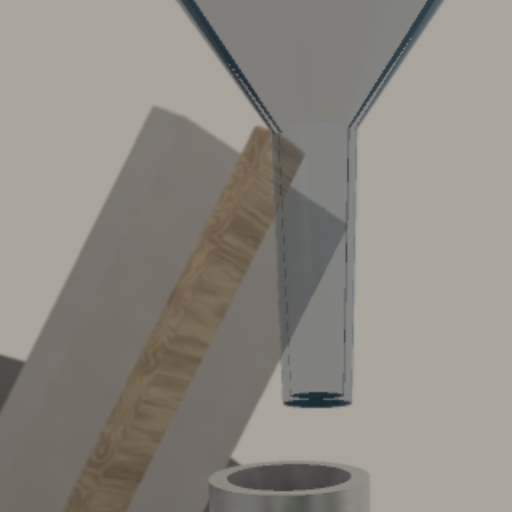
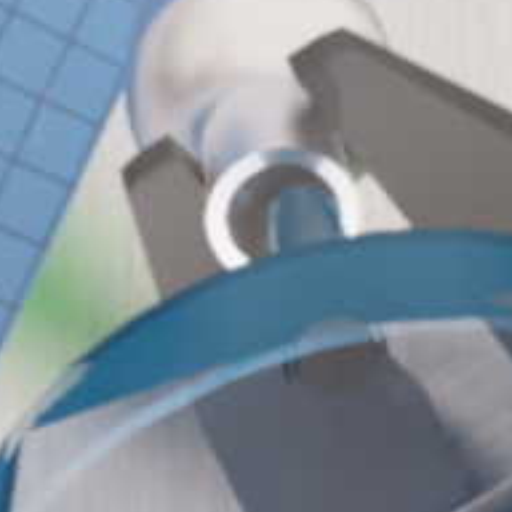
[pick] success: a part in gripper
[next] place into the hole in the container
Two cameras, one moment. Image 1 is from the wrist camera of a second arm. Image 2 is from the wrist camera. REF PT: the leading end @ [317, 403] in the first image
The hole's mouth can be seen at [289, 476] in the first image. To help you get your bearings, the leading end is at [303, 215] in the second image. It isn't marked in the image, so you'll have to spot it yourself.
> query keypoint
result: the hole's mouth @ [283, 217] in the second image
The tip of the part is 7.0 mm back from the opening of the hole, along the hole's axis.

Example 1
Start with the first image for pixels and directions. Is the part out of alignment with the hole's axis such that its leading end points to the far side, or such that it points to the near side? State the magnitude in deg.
0°
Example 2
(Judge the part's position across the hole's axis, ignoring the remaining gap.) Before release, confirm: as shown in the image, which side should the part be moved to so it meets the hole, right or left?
Left
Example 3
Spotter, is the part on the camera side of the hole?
No
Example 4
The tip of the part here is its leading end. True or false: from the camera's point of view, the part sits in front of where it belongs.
False
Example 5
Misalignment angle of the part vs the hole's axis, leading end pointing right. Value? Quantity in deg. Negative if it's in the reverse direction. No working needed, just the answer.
-1
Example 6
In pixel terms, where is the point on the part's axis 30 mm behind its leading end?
[313, 107]
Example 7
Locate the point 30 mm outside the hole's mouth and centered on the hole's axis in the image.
[280, 175]
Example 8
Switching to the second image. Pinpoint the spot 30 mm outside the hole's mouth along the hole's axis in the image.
[308, 364]
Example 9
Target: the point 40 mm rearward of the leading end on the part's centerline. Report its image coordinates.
[354, 440]
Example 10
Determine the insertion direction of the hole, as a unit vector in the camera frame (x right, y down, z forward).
[-0.14, -0.35, 0.93]
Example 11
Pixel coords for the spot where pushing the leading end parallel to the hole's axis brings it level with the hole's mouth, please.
[297, 187]
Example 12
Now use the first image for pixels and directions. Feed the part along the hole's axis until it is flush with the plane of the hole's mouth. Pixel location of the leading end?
[319, 471]
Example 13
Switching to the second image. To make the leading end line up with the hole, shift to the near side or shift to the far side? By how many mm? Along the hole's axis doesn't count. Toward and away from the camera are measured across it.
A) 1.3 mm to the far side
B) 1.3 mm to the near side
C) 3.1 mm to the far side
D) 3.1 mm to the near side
C
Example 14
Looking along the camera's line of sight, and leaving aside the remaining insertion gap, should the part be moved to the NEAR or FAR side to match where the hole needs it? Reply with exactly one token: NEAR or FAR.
FAR
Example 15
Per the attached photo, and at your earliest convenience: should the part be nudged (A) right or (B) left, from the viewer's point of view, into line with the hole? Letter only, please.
B
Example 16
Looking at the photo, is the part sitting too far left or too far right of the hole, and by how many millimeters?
Too far right, 2.0 mm
